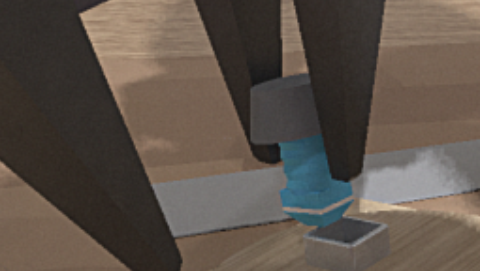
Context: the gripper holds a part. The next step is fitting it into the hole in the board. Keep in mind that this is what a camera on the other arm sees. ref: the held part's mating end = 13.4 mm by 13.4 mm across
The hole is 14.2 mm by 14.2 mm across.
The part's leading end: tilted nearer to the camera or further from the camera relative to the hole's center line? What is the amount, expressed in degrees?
nearer, 5°
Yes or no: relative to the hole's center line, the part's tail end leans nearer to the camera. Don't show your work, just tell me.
no
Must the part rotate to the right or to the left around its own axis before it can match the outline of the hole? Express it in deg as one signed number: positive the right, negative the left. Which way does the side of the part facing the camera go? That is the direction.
0
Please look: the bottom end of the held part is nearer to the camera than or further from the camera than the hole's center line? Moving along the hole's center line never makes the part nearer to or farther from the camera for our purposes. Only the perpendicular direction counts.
further
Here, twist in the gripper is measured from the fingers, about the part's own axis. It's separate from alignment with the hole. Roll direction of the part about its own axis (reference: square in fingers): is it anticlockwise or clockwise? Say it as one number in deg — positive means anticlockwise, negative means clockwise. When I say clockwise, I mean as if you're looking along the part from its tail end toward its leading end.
0
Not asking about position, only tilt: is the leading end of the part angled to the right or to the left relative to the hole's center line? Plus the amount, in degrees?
right, 3°
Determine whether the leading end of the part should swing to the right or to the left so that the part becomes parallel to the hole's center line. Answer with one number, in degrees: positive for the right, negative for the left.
-3
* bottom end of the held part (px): [322, 222]
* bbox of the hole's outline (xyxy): [308, 216, 382, 243]
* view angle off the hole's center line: 68°
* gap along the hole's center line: 1 mm
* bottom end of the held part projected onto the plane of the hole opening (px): [322, 226]
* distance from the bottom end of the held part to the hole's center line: 7 mm
